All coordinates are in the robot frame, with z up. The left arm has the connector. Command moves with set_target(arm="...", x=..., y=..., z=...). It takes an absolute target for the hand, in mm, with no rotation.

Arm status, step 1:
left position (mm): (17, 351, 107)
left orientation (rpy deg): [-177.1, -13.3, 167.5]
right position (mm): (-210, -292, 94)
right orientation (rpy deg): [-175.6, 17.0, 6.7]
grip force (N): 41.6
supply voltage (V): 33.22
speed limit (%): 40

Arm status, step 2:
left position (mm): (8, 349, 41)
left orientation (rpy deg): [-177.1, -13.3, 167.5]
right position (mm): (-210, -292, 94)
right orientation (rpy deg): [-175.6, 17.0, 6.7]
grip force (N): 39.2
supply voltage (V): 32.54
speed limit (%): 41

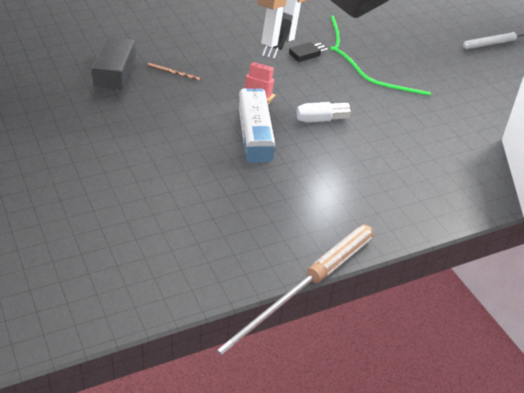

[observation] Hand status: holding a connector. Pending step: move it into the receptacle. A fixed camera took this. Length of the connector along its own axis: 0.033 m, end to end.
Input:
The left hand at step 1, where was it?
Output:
(17, 351, 107)
